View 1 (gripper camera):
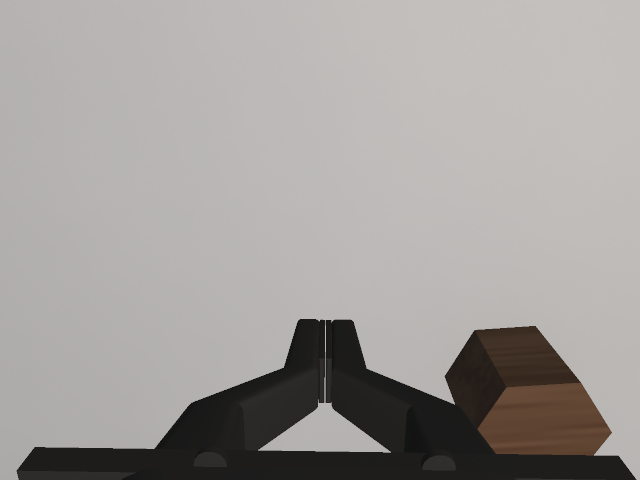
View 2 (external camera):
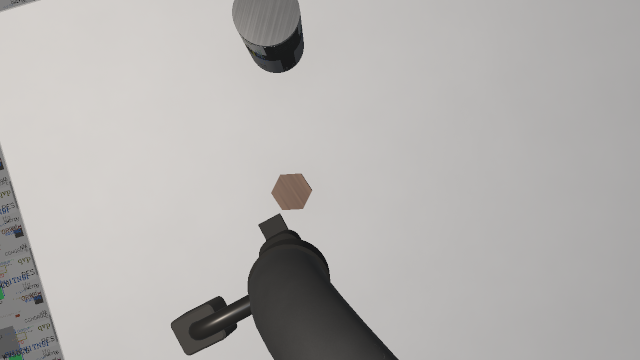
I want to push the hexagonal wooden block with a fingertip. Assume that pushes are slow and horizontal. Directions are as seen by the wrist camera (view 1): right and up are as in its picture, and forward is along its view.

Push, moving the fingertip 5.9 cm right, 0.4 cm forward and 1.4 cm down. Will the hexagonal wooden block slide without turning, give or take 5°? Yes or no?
No
